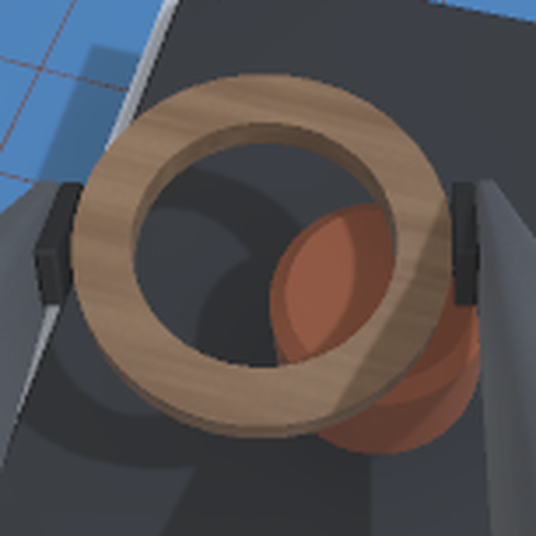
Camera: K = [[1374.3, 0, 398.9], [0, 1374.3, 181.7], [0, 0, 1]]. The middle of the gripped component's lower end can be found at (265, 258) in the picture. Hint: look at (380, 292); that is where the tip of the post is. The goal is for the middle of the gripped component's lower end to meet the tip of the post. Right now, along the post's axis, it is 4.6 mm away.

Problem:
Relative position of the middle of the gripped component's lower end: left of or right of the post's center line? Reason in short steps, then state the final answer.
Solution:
Leading end at (265, 258), post at (380, 292)
Gap along the axis ≈ 4.6 mm
Pushed straight on, it lands at (268, 275)
Its miss has a component of 110.5 px left
Scale that way ≈ 8.77 px/mm
Offset = 110.5 / 8.77 = 12.6 mm
Answer: Left
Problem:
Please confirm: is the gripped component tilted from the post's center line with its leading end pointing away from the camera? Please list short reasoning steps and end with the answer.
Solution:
If it were straight, the gripped component would be seen about 26° from end-on
It's seen about 22° from end-on
Its rear end leans 26 - 22 = 4° towards the camera, so its leading end points away from the camera
Answer: Yes
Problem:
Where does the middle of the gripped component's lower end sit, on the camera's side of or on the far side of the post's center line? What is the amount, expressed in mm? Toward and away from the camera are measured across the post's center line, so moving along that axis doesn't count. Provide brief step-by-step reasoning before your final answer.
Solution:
Leading end at (265, 258), post at (380, 292)
Gap along the axis ≈ 4.6 mm
Pushed straight on, it lands at (268, 275)
Its miss has a component of 25.7 px away from the camera
Scale that way ≈ 7.97 px/mm
Offset = 25.7 / 7.97 = 3.2 mm
Answer: Far side, 3.2 mm
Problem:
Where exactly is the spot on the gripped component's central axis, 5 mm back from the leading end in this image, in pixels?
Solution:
(265, 240)
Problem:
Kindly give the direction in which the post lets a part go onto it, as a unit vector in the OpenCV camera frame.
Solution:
[-0.02, 0.48, 0.88]
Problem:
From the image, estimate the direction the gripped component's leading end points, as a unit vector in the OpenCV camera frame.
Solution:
[-0.09, 0.43, 0.90]
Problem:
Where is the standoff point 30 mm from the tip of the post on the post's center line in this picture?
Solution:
(381, 161)
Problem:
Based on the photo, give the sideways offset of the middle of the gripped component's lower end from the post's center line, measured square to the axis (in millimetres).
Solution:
13.0 mm
